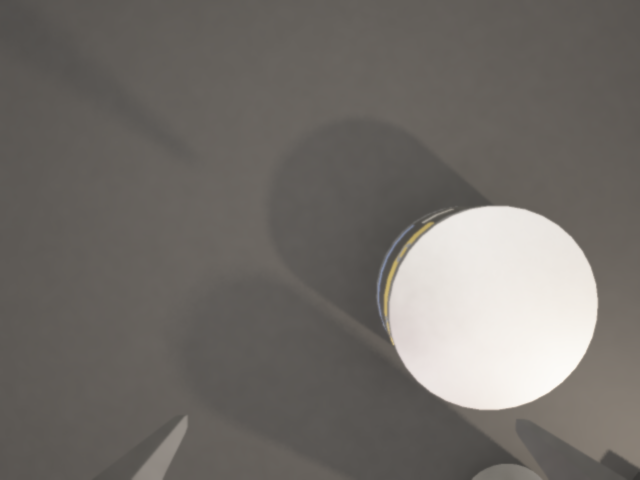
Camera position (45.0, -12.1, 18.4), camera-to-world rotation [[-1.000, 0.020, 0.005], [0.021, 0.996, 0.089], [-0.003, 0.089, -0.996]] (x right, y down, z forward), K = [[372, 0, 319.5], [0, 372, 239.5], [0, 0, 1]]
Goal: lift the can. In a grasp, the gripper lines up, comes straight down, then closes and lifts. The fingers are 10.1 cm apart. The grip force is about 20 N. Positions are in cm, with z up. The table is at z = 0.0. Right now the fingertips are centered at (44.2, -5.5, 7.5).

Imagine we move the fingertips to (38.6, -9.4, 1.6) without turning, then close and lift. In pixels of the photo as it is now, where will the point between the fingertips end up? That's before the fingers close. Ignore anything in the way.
(462, 262)

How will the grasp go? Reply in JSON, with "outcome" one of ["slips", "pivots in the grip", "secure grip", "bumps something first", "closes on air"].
{"outcome": "secure grip"}

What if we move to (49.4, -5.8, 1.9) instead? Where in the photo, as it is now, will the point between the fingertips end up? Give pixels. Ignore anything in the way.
(227, 345)

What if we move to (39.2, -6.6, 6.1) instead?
(495, 363)

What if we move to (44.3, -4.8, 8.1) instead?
(351, 455)

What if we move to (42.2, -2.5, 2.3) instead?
(388, 418)
